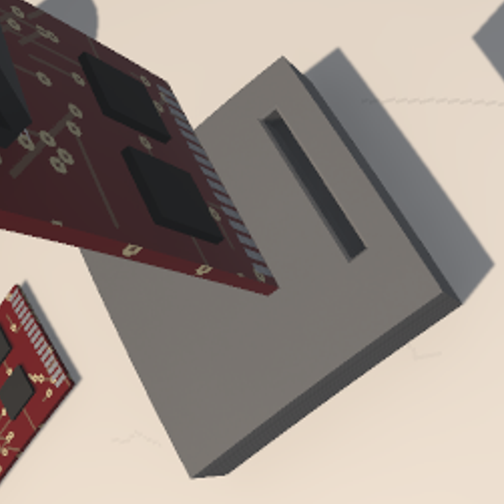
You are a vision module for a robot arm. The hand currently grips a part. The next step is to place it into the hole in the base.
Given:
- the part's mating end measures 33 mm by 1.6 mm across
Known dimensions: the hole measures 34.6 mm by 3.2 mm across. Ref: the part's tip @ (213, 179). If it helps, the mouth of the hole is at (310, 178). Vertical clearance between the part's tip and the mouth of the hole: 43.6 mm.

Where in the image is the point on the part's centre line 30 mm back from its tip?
(28, 96)

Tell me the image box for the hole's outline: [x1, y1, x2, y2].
[261, 107, 365, 258]

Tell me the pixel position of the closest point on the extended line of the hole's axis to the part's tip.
(162, 81)

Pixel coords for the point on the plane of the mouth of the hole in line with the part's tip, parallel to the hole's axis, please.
(356, 256)

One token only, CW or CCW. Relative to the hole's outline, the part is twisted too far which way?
CW

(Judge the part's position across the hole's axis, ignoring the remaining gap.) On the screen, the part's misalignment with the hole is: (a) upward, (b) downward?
(b) downward

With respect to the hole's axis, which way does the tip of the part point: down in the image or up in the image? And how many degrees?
up, 2°

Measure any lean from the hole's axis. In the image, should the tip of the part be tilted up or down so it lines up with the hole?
down
